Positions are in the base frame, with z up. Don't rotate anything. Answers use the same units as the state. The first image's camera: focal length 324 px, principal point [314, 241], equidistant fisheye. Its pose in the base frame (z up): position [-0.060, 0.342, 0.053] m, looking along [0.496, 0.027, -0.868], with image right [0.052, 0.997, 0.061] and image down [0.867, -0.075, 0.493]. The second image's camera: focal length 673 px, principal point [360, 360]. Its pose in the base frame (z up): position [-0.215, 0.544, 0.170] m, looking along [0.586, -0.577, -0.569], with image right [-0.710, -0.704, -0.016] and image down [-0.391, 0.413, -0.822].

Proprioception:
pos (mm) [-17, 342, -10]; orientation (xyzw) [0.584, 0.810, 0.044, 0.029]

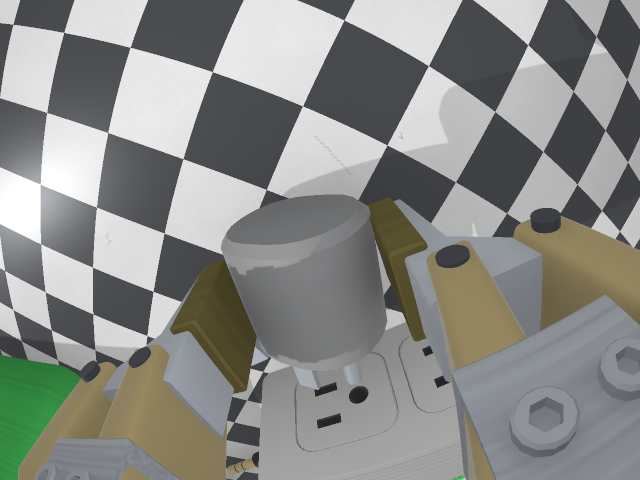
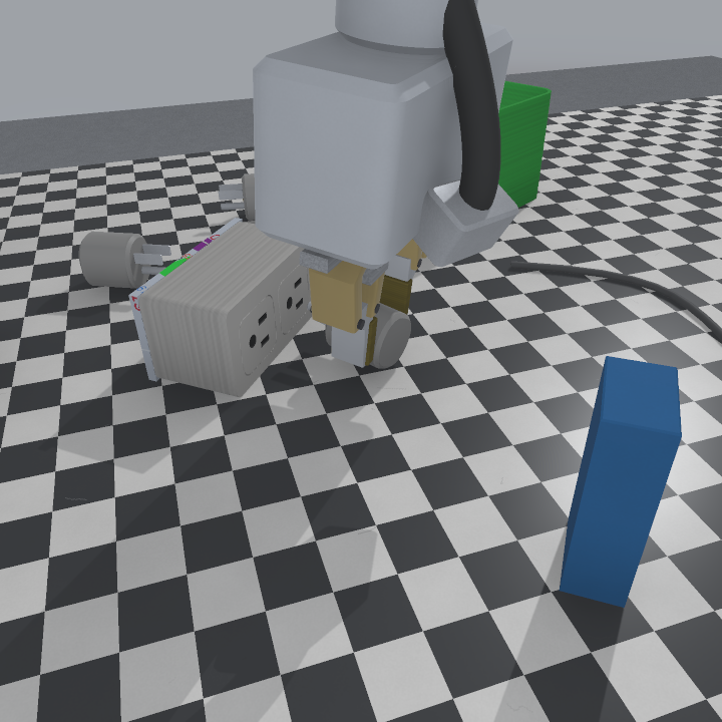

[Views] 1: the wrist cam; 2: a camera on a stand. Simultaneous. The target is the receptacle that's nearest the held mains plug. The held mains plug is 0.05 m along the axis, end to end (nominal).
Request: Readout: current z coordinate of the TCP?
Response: -10
